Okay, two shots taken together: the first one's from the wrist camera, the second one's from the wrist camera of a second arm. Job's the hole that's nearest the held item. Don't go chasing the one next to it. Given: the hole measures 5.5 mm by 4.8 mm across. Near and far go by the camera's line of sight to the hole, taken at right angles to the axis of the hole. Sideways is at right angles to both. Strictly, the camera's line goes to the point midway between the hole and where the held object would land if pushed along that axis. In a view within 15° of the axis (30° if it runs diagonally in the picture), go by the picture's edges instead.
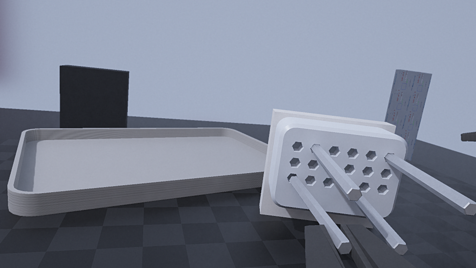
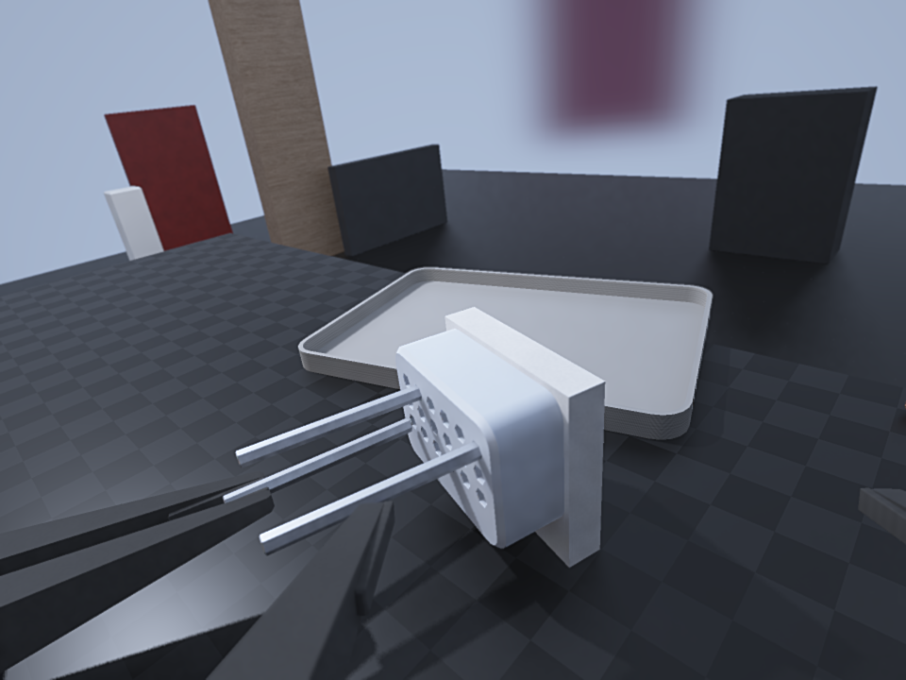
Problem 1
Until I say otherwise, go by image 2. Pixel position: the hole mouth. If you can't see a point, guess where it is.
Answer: [413, 421]

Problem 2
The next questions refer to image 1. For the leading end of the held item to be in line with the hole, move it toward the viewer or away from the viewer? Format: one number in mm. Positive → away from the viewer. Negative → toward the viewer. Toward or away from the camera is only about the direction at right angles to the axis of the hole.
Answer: -0.5

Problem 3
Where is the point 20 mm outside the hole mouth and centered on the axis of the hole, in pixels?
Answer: [298, 194]

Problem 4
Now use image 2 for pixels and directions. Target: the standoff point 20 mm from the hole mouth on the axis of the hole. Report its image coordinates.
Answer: [359, 442]

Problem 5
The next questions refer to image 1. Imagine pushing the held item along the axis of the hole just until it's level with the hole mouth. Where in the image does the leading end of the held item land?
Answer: [293, 179]

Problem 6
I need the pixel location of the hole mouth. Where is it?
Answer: [292, 178]

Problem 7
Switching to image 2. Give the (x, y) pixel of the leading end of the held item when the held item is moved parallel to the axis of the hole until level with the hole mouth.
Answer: [413, 422]

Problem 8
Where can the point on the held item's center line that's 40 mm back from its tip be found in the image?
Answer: [299, 472]

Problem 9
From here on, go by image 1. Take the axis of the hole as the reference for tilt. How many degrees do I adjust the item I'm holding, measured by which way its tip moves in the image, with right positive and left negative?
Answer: 6°

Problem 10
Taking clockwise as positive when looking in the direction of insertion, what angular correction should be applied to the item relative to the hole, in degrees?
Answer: 10°

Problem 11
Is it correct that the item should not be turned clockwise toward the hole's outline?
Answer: No

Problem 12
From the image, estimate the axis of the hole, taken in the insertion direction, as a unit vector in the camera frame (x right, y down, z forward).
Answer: [0.05, -0.20, 0.98]

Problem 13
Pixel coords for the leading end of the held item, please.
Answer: [293, 180]

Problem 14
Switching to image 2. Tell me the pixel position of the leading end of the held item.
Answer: [409, 424]
